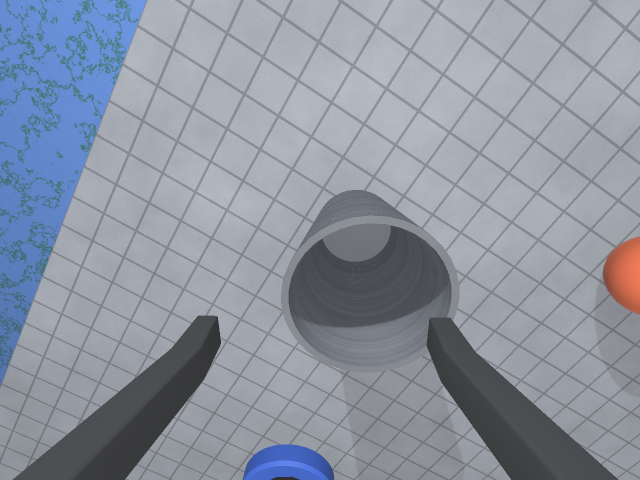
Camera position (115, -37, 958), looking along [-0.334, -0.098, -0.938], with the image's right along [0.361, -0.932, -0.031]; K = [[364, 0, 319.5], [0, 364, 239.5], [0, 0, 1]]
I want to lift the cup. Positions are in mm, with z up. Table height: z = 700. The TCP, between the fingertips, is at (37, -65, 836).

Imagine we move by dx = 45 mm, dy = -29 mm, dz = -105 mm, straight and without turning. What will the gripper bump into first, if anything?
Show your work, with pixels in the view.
Path of the gripper's tip: (322, 331) to (395, 192)
Height above the table: 136 mm to 31 mm
After 33 mm, a finger hits the cup at (451, 286).
Answer: The cup

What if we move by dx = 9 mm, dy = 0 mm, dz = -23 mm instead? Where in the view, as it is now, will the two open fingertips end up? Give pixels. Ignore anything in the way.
(239, 286) and (424, 286)

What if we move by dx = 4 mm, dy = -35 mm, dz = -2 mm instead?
(305, 348) and (509, 350)

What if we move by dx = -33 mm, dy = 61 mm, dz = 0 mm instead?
(55, 346) and (253, 348)

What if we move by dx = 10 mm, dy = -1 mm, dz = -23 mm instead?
(242, 283) and (427, 283)

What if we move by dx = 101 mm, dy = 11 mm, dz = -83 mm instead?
(298, 75) and (459, 72)

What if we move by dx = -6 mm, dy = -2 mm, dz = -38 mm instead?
(241, 298) and (406, 299)

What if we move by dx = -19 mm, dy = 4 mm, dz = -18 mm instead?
(210, 338) and (389, 339)

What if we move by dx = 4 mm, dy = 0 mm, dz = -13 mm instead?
(230, 306) and (424, 307)
